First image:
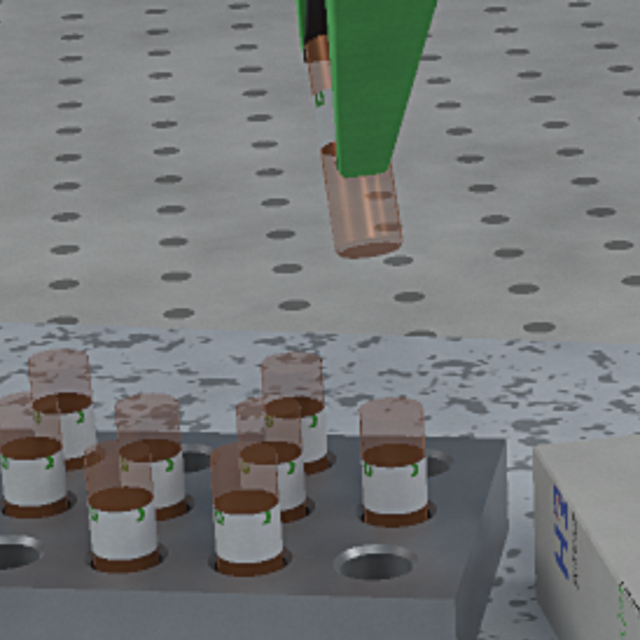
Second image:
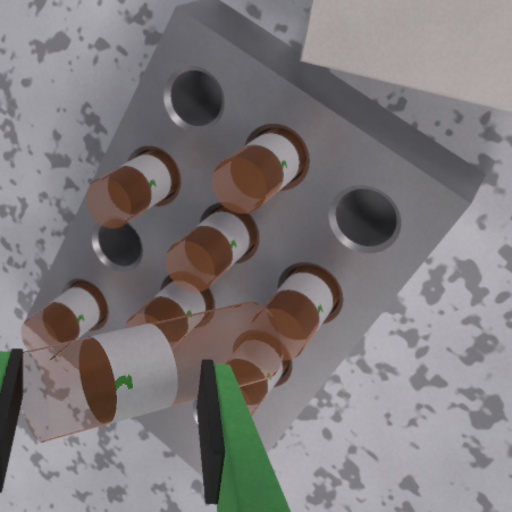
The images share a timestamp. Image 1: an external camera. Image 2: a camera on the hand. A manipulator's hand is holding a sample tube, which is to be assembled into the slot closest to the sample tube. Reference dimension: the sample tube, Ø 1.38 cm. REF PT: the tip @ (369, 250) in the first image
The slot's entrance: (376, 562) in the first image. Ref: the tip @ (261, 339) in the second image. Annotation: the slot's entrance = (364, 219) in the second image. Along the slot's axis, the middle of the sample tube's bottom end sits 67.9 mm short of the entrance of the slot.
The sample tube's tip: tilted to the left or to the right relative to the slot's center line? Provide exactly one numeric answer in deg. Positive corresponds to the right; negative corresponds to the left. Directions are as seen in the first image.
5
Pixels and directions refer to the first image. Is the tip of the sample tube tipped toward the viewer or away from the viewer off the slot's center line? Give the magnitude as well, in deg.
31° toward
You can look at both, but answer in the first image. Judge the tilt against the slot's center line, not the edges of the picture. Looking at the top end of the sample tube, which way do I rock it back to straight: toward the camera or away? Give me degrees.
Toward the camera, 31°
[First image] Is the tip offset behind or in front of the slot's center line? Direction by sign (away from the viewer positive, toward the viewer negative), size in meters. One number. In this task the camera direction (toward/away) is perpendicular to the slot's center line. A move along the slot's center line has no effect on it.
0.0006
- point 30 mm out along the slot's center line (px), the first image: (369, 428)
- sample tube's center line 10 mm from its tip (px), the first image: (362, 202)
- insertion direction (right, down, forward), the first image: [0.04, 0.91, 0.41]
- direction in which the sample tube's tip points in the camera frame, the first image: [0.14, 0.98, -0.12]
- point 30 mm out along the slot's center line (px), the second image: (326, 266)
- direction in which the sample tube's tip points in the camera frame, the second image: [0.88, -0.10, 0.47]
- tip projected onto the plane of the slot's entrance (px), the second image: (364, 212)
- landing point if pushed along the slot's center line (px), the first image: (384, 560)
